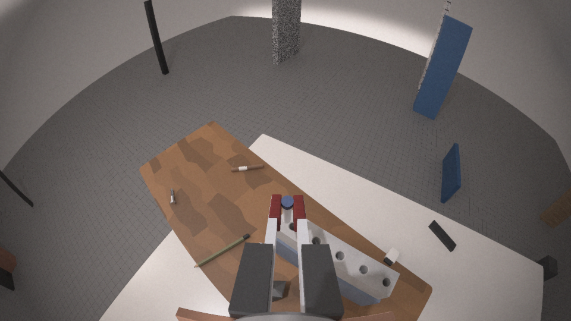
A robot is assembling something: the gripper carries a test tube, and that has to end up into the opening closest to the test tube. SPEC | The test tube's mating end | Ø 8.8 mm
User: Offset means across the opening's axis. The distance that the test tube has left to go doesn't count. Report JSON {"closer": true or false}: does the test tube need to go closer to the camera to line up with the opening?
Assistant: {"closer": false}

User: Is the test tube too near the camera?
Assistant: Yes

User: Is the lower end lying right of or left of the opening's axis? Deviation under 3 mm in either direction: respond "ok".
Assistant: left

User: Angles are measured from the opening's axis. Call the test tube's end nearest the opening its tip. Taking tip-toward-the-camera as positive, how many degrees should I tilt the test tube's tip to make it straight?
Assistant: 7.9 degrees

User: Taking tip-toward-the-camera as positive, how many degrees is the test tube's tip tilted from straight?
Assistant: -7.9 degrees

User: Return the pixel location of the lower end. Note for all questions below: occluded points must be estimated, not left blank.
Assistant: (286, 220)

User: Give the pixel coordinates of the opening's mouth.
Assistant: (293, 226)

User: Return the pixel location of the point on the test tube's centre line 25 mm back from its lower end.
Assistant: (286, 213)

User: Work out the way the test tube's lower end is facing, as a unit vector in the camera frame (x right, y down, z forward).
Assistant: [-0.01, 0.54, 0.84]

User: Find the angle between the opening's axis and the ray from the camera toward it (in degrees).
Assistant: 23.1

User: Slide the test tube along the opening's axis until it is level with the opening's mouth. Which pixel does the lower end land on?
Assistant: (286, 229)
